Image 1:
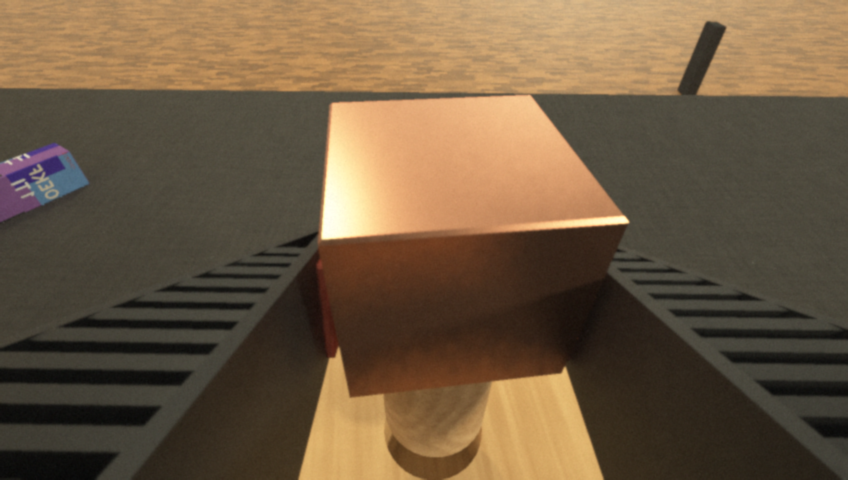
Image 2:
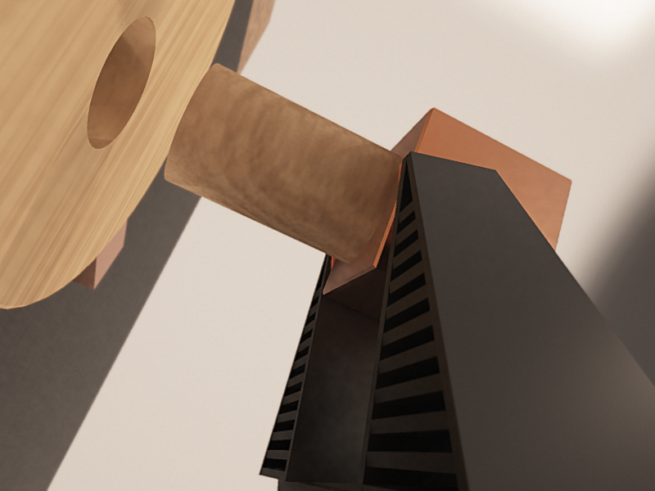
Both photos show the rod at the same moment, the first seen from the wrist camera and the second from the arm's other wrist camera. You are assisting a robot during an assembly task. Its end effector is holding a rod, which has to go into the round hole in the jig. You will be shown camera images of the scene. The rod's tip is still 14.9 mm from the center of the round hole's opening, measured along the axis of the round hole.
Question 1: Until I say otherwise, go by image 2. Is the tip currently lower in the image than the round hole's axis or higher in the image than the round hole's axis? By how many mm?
Lower, 0.9 mm
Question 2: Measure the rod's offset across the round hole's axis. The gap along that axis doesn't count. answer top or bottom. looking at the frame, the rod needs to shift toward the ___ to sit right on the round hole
top
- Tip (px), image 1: (434, 405)
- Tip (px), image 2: (192, 123)
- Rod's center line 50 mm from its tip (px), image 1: (443, 267)
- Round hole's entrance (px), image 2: (123, 85)
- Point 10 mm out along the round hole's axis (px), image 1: (433, 410)
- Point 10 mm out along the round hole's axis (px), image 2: (172, 108)
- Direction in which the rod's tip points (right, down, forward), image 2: [-0.90, -0.42, -0.16]
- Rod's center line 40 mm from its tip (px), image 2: (370, 208)
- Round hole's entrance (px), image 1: (432, 427)
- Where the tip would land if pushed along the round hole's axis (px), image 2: (121, 88)
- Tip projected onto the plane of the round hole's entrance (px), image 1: (433, 430)
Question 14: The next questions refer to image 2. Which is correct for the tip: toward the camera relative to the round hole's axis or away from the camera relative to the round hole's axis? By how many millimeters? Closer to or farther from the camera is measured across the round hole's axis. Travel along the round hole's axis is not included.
Toward, 0.5 mm
